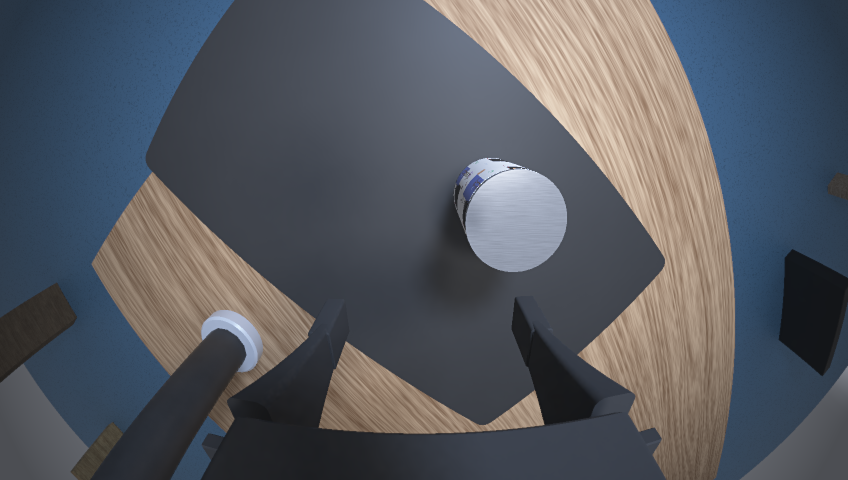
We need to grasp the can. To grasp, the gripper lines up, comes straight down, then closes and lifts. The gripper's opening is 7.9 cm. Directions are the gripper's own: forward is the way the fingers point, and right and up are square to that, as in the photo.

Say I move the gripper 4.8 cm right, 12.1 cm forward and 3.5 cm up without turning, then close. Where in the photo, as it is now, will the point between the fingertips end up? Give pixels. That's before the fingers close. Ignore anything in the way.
(489, 194)

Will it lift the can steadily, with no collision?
No.
